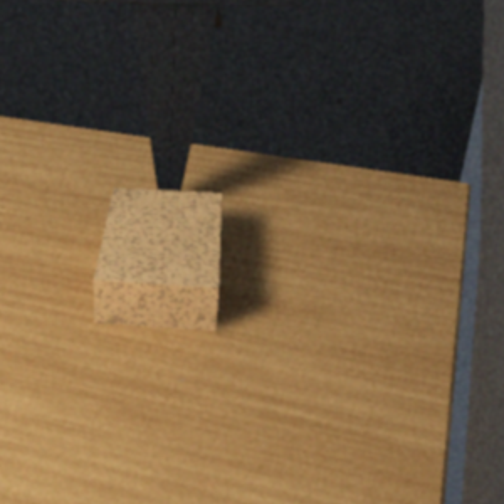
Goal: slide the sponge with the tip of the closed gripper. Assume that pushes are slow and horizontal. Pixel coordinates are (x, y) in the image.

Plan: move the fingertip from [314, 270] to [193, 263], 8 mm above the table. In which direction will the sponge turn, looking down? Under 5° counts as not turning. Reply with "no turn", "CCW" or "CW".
no turn
